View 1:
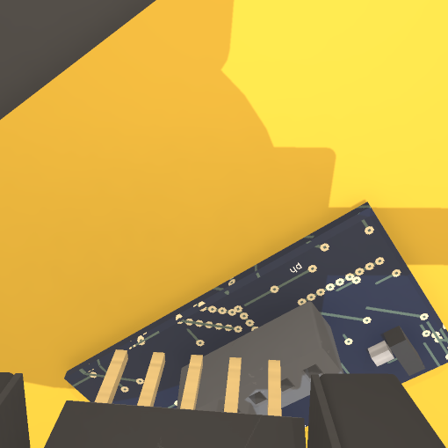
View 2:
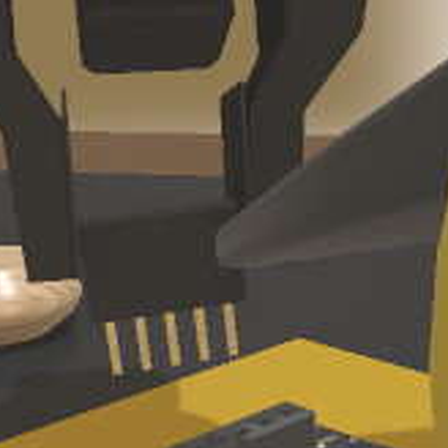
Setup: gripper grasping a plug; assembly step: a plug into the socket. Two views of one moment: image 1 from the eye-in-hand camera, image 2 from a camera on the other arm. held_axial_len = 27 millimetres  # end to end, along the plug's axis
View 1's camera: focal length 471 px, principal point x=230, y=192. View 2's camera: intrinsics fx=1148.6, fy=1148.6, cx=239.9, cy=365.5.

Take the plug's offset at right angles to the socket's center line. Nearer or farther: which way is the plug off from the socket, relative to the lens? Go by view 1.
Nearer
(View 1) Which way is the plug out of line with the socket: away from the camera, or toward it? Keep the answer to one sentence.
It is out of line toward the camera.
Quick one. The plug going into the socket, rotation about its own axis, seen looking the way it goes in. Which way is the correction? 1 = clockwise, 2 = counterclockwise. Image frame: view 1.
2
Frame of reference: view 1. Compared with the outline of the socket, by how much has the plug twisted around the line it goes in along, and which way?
Clockwise, 34.7°.
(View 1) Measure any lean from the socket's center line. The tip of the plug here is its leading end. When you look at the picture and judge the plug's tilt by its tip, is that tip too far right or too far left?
The tip is too far right.
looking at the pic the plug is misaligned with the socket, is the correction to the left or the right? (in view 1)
to the right
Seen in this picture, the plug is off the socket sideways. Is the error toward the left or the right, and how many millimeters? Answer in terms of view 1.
Toward the left, 8.7 mm
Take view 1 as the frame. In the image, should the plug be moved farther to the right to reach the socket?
Yes
